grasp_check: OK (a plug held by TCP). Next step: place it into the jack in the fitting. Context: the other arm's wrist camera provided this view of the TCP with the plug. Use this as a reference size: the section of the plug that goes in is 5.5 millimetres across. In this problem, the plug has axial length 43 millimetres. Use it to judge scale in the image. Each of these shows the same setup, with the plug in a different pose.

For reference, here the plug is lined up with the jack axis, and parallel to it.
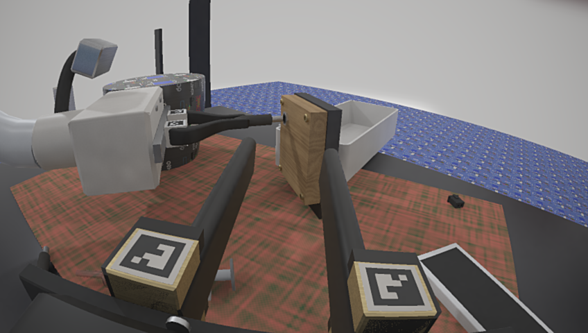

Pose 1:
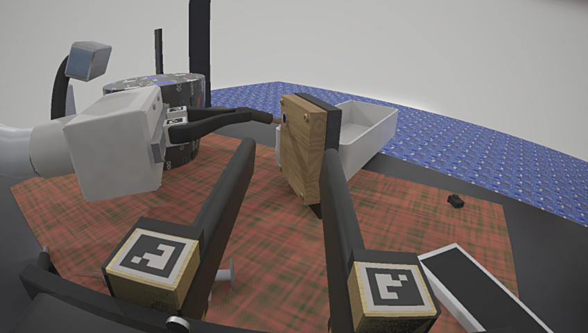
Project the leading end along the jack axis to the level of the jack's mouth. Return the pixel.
(284, 121)
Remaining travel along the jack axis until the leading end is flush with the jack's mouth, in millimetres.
4 mm

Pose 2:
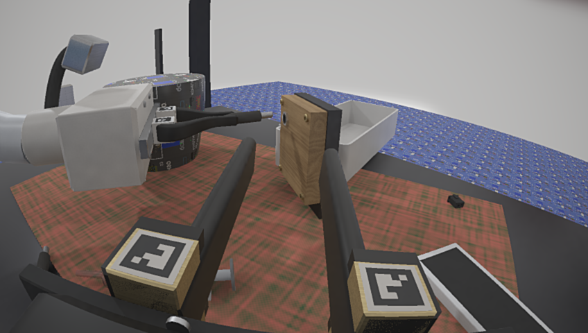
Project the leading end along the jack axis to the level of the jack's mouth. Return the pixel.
(284, 113)
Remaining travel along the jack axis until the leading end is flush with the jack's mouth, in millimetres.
11 mm

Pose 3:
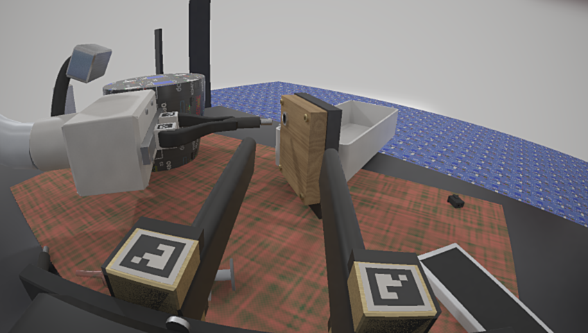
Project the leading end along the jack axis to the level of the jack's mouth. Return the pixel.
(284, 121)
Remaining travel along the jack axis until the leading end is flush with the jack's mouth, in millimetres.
11 mm

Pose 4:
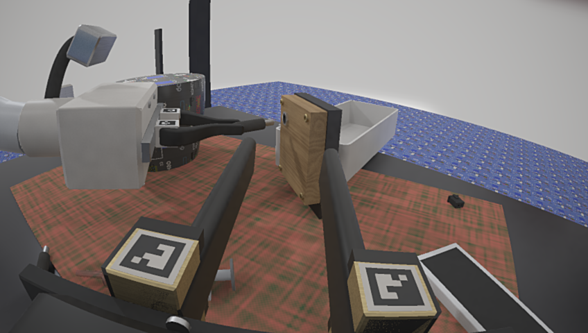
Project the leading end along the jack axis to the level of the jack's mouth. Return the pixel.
(283, 121)
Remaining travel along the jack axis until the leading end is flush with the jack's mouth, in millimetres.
10 mm

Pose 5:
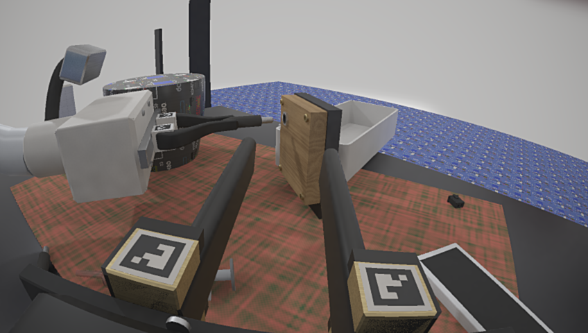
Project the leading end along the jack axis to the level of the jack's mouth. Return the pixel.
(285, 119)
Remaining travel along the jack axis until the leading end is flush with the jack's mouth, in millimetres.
11 mm

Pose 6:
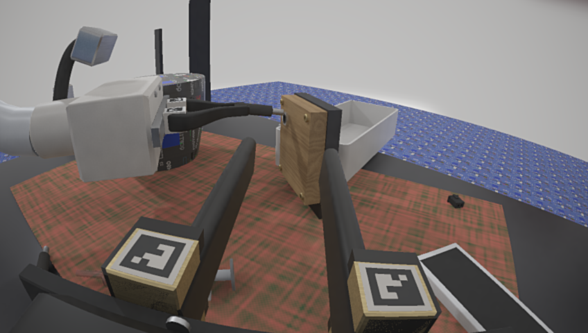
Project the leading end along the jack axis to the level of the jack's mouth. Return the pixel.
(285, 112)
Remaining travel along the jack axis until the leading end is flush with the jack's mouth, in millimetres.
2 mm

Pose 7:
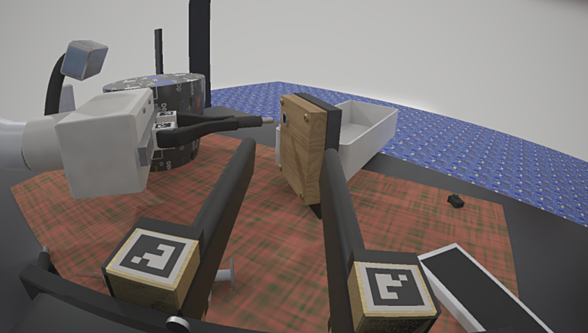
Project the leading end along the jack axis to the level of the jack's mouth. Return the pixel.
(285, 119)
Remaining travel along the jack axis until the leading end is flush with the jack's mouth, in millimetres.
11 mm
